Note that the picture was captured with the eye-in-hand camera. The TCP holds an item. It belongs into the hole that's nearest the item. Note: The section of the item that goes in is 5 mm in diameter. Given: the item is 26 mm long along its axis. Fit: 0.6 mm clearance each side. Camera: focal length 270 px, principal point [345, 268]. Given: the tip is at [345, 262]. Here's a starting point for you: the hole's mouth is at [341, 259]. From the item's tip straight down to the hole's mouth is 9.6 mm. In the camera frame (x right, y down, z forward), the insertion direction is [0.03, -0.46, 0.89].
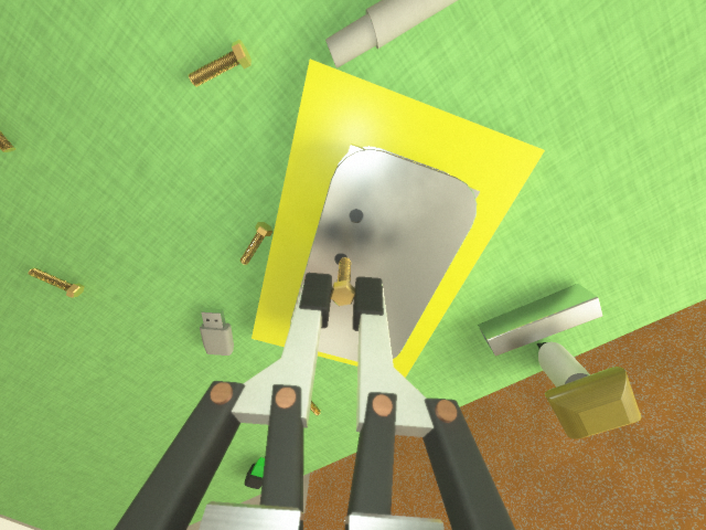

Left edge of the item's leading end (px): [339, 262]
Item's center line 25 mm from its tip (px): [342, 295]
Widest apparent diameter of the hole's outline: 14 px
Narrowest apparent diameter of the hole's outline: 12 px
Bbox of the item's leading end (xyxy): [339, 257, 351, 267]
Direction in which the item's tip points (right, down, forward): [0.03, -0.46, 0.89]
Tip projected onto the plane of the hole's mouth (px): [346, 253]
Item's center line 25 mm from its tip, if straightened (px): [342, 295]
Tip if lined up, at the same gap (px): [340, 269]

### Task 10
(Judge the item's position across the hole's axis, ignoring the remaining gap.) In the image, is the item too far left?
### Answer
No

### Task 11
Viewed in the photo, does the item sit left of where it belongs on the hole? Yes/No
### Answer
No

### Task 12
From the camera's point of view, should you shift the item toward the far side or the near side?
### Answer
The far side

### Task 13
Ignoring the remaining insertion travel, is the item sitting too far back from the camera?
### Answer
No.
